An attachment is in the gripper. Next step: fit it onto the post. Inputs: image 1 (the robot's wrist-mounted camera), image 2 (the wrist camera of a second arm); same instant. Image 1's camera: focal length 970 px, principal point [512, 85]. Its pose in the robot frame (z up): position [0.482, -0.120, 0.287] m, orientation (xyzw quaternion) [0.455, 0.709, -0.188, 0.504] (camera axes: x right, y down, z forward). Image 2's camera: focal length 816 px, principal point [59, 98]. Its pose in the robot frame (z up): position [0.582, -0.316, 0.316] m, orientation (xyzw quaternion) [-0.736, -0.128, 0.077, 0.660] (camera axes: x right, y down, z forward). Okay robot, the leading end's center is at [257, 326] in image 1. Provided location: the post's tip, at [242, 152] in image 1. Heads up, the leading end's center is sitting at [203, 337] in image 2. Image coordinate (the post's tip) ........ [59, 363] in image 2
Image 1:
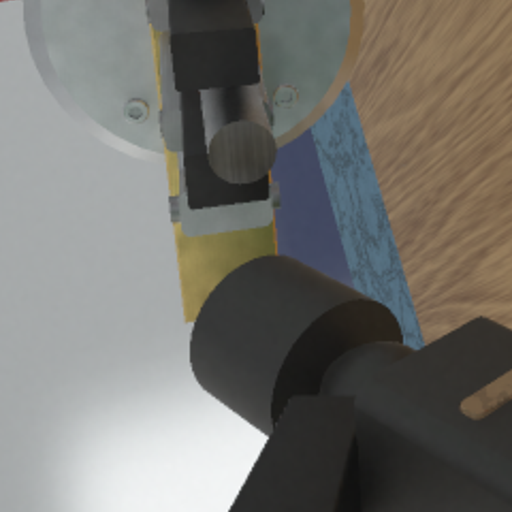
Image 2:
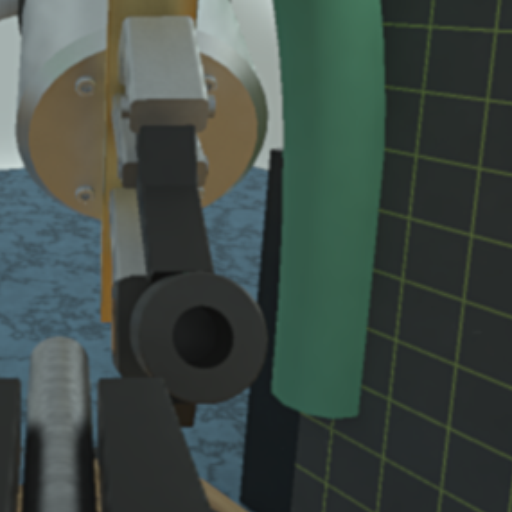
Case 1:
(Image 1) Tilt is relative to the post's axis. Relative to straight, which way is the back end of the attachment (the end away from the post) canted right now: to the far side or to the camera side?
Far side
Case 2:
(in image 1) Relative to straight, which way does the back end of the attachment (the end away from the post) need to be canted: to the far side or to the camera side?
Camera side
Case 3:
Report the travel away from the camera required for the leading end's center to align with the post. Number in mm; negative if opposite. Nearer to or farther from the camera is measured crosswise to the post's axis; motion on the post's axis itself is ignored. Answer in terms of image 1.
-20
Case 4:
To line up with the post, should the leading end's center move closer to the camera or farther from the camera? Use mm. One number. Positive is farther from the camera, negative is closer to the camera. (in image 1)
-20
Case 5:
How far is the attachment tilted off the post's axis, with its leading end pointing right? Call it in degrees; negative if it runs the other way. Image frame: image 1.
-29
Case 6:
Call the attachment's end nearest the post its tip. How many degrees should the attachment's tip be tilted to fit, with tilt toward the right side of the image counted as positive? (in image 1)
29°
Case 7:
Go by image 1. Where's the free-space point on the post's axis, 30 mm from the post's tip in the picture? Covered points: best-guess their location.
[266, 259]
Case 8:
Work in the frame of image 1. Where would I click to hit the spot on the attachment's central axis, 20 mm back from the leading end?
[363, 392]
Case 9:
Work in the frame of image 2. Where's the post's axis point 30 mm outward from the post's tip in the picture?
[59, 262]
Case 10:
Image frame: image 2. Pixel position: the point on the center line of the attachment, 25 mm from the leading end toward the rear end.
[179, 330]
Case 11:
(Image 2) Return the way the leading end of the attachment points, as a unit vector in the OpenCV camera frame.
[-0.01, -0.24, -0.97]
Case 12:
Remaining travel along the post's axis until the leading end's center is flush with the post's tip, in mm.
6 mm
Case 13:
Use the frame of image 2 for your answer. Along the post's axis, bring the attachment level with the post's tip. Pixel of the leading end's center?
[210, 360]
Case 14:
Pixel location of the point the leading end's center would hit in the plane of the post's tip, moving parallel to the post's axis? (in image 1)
[253, 304]
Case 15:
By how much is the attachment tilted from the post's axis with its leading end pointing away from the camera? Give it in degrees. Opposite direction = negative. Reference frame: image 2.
-29
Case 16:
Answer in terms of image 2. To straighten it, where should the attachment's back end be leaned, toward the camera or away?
It should be leaned toward the camera.
